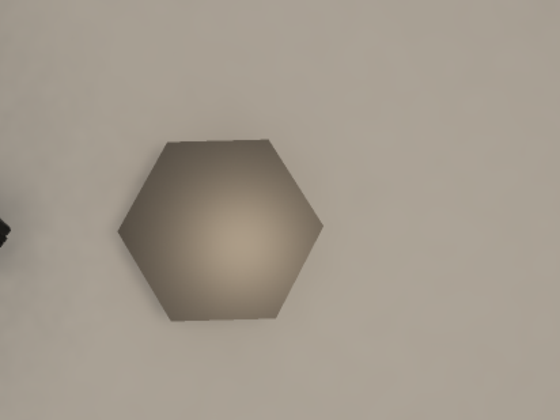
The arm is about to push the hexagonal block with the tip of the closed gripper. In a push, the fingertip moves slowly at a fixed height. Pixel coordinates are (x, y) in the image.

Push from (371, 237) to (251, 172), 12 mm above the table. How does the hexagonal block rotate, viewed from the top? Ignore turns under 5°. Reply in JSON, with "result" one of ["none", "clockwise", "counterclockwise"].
{"result": "counterclockwise"}
